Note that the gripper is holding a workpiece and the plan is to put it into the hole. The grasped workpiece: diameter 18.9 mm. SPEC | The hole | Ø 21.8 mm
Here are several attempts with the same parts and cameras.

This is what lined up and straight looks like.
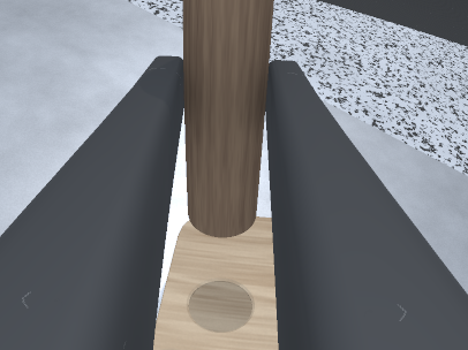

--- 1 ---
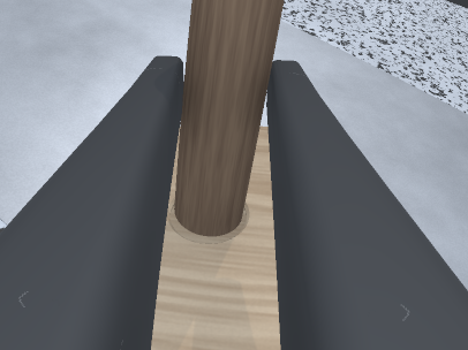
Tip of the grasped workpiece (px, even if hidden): (207,215)

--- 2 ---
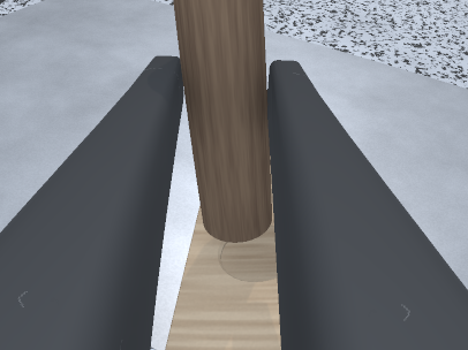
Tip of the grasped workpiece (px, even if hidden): (238,223)

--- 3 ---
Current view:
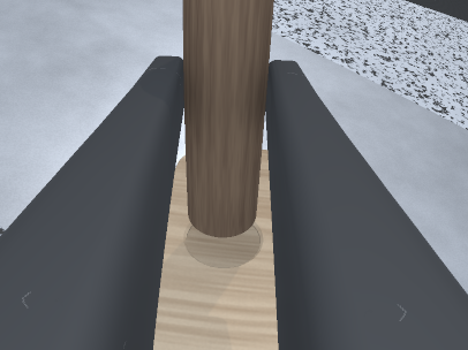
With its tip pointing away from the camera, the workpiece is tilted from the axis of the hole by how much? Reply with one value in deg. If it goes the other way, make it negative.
1
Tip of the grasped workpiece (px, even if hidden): (222,217)

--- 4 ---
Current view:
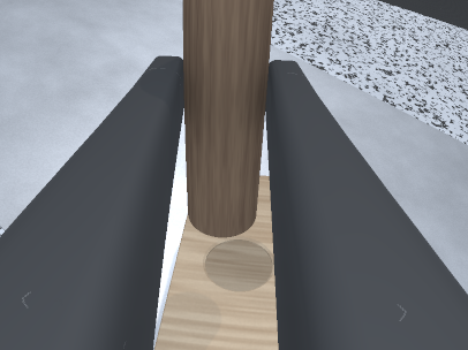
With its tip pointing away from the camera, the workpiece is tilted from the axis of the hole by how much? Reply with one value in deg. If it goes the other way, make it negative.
0
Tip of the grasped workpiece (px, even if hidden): (222,217)
